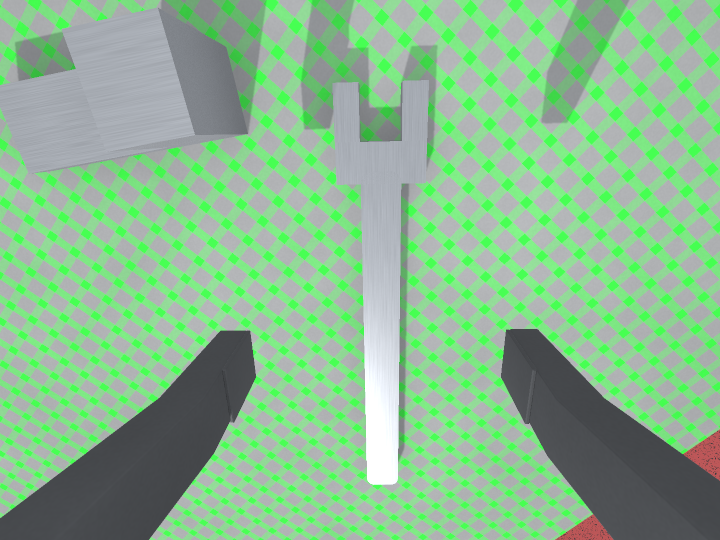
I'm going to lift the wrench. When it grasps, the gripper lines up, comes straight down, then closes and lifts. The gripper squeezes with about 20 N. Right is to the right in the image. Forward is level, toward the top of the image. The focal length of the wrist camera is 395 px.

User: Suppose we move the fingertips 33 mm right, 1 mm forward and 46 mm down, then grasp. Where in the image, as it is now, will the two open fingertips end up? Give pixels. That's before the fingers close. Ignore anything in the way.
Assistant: (371, 291) and (554, 289)

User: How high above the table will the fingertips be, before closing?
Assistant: 5 mm

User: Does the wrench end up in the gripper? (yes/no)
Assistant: no
